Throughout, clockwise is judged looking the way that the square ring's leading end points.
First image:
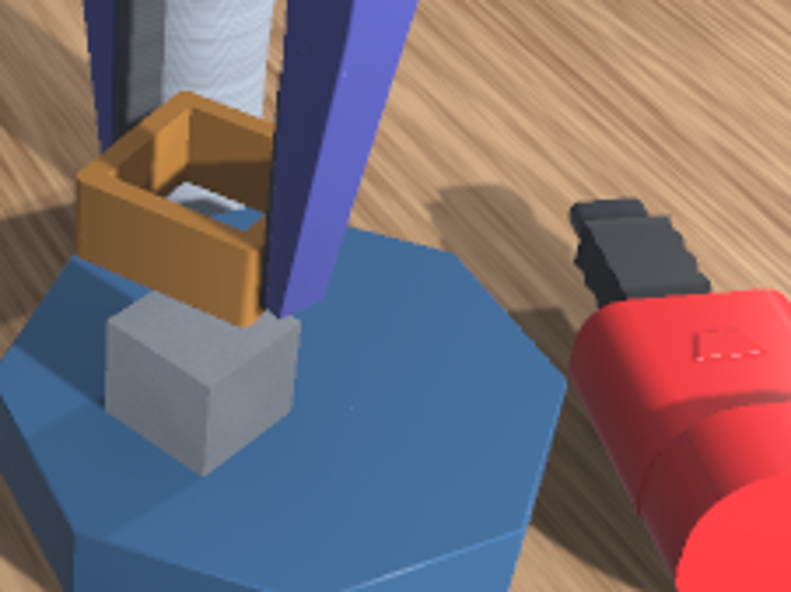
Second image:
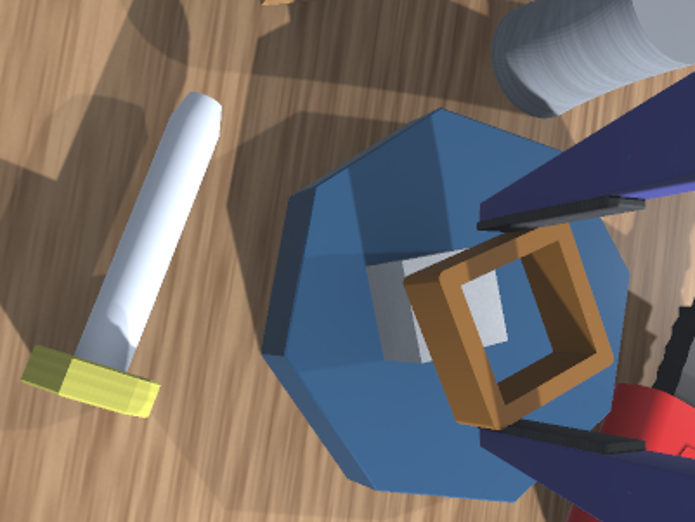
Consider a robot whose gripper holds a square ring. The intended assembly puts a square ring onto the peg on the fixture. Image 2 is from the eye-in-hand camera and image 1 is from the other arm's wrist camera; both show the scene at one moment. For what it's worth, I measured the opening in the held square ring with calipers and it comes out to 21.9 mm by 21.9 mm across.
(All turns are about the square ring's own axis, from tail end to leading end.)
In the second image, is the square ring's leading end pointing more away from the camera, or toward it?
away
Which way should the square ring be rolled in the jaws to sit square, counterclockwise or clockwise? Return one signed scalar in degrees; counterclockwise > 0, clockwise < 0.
-23
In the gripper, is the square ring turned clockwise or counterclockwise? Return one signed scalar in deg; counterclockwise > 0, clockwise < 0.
23
